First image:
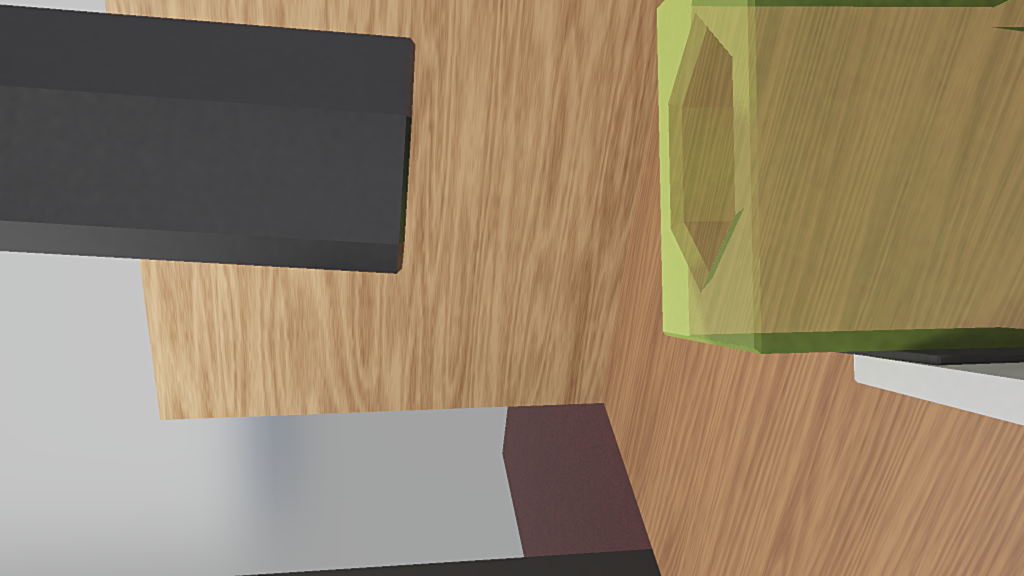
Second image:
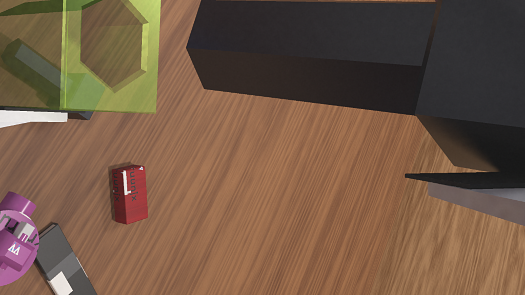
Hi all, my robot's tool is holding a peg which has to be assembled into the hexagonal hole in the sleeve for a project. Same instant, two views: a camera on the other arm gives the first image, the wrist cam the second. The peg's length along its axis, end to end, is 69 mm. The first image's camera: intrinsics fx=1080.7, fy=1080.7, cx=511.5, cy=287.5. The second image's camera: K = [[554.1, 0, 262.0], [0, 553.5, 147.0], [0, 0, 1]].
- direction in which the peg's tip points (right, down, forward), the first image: [0.99, 0.06, 0.11]
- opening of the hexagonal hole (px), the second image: (116, 41)
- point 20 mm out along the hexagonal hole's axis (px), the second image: (186, 39)
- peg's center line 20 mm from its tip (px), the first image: (167, 143)

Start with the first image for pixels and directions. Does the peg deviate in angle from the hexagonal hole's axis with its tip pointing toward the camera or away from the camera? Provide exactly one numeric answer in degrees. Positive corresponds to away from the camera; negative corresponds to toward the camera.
0.6

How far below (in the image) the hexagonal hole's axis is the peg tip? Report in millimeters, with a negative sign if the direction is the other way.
0
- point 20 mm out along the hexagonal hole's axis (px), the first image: (455, 154)
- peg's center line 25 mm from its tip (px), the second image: (324, 50)
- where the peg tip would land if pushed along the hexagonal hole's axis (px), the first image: (682, 157)
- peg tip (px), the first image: (408, 159)
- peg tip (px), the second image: (216, 43)
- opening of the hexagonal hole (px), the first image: (698, 152)
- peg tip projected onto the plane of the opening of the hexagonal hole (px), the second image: (132, 45)

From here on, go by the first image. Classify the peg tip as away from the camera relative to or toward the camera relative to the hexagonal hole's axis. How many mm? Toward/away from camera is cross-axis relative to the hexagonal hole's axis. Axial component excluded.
away, 5 mm

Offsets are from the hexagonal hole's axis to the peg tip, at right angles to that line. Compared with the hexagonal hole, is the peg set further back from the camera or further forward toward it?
Further back

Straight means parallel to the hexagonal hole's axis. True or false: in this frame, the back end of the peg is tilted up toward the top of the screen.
True

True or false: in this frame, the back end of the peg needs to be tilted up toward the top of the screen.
False

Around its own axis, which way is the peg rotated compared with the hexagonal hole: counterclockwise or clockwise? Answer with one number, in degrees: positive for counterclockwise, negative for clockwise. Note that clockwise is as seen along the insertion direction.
-17.4
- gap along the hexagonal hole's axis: 24 mm

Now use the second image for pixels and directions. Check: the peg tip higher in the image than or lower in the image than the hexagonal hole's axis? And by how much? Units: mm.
lower, 1 mm

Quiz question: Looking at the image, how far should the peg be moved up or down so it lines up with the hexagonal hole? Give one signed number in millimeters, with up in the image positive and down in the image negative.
+1 mm
